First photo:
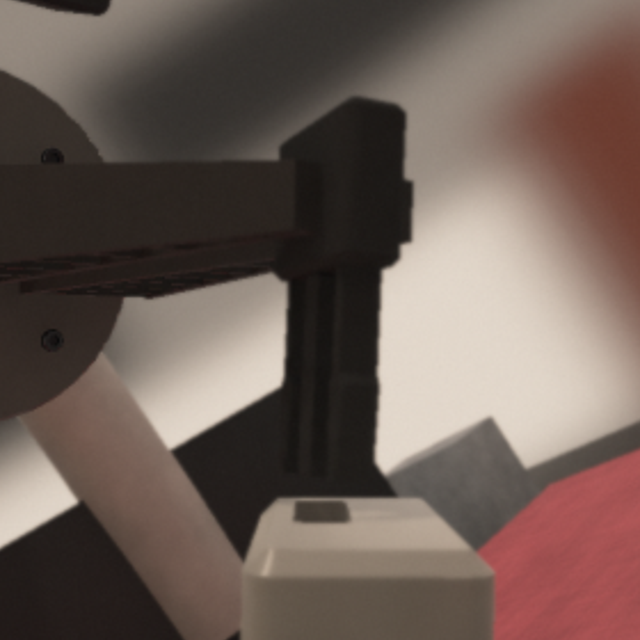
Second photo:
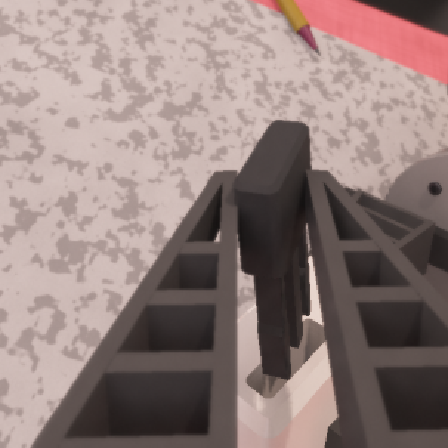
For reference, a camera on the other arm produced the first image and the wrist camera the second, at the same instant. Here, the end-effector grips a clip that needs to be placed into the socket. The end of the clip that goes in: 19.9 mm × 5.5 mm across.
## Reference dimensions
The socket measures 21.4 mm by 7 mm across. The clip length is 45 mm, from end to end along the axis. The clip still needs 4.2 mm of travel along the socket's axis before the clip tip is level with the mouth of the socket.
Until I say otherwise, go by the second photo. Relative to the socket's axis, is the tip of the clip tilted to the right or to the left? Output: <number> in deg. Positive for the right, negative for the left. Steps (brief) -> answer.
Tip at (288, 339)
30 mm back along its center line: (278, 218)
If it were straight, that would be at (285, 217)
The difference has a component of 7.2 px to the left
At about 5.24 px/mm, that's 7.2 / 5.24 = 1.4 mm
Its tail end leans asin(1.4 / 30) = 3° that way, so its tip points to the right
Answer: 3
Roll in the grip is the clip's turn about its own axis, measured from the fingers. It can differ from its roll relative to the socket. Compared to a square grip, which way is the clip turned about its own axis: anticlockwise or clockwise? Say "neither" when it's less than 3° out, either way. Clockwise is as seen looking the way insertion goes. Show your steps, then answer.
Across its tip, its midline runs from (275, 337) to (301, 342)
Square in the fingers, that would run from (275, 340) to (301, 338)
So it's rolled about 20° clockwise
Answer: clockwise
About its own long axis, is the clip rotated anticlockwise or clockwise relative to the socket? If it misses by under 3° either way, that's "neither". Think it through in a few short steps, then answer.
Across its tip, its midline runs from (275, 337) to (301, 342)
Matched to the socket, that would run from (278, 333) to (298, 346)
So it's rolled about 23° anticlockwise
Answer: anticlockwise
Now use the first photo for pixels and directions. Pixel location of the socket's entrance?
(321, 510)
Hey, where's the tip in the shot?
(323, 477)
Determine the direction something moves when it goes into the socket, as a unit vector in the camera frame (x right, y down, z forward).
[-0.01, 1.00, -0.01]
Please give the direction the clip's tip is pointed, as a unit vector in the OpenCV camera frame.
[-0.04, 1.00, -0.04]
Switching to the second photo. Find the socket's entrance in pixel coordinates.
(289, 355)
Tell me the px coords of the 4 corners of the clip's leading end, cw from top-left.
(287, 304), (311, 309), (289, 380), (262, 373)
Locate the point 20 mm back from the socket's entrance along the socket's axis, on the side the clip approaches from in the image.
(288, 278)
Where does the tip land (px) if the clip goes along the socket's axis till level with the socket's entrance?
(288, 355)
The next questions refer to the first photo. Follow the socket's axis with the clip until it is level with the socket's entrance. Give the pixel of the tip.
(323, 510)
